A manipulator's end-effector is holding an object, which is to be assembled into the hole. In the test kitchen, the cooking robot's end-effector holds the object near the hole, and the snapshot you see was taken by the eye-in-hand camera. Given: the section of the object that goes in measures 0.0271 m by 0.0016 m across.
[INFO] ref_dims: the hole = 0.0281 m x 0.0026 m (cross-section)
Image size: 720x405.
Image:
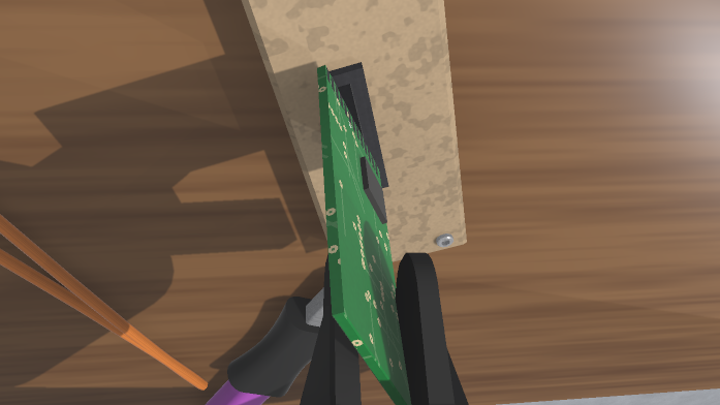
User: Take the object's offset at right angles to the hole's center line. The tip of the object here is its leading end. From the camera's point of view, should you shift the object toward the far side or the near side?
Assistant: The far side
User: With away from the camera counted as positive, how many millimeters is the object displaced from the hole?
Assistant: -6.8 mm
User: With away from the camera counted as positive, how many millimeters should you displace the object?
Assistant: 6.8 mm
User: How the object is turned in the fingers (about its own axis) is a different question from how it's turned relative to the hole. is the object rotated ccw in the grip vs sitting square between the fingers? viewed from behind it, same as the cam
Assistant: yes
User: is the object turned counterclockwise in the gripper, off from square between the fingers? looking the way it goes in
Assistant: yes
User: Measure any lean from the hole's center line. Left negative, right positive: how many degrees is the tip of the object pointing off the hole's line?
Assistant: 5°
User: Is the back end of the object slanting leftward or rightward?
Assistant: It slants leftward.
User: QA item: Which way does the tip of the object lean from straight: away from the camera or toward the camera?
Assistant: The tip leans 7° away from the camera.
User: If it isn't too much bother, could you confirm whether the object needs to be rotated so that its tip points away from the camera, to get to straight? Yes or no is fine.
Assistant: No
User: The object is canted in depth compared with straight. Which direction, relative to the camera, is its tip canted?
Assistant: Away from the camera
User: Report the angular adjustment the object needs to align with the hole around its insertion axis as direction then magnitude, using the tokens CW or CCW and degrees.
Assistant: CW 11
